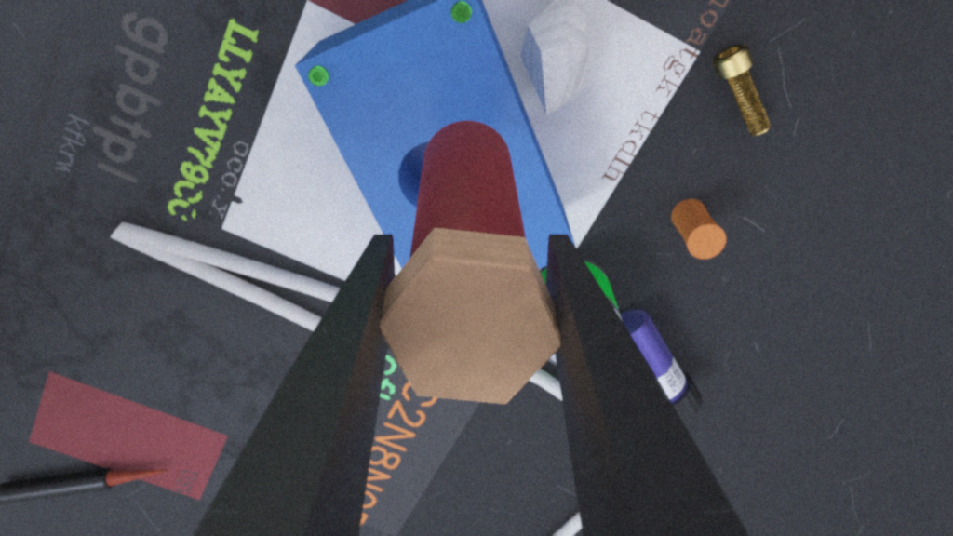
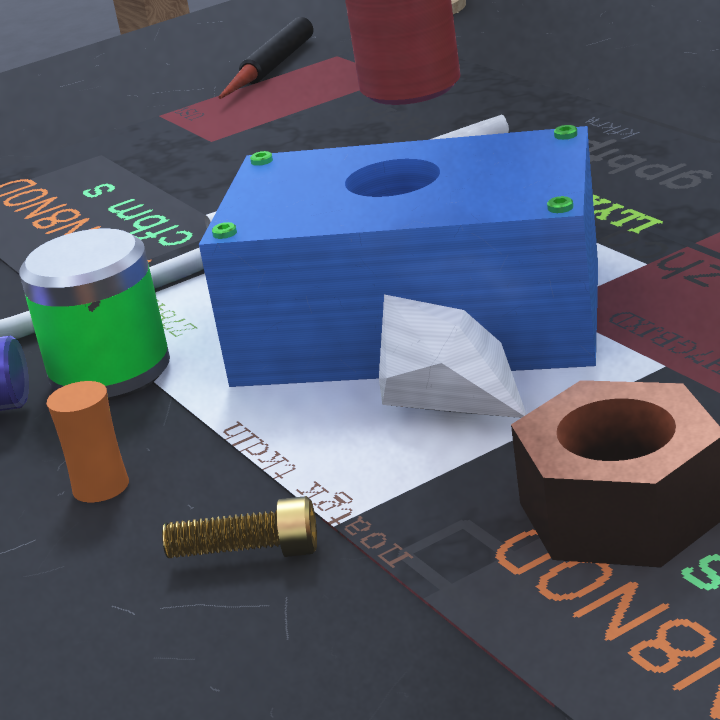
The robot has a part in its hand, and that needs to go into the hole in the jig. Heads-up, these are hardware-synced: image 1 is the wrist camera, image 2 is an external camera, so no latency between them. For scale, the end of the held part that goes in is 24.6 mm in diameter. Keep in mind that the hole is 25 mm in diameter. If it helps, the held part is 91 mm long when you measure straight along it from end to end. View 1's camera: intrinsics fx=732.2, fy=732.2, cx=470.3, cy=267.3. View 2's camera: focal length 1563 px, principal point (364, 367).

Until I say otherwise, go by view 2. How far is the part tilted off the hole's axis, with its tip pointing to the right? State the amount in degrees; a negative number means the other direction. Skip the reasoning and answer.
0
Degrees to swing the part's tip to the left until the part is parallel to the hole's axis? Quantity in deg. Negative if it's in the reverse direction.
0
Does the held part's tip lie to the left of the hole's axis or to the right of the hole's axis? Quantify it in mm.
right, 8 mm
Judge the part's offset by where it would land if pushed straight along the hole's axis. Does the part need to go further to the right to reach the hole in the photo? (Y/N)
N
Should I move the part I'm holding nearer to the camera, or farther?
I should move it farther.
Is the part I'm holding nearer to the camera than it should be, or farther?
It's nearer than it should be.
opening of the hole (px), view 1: (436, 177)
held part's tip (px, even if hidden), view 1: (467, 161)
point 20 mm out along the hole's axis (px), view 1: (433, 201)
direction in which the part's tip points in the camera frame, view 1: [-0.01, -0.46, 0.89]
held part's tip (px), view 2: (410, 89)
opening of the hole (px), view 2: (392, 177)
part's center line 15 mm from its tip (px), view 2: (402, 28)
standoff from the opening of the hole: 29 mm
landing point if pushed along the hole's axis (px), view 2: (425, 198)
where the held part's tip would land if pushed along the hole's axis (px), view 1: (467, 131)
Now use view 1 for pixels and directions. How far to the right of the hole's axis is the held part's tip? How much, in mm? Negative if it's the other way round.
9
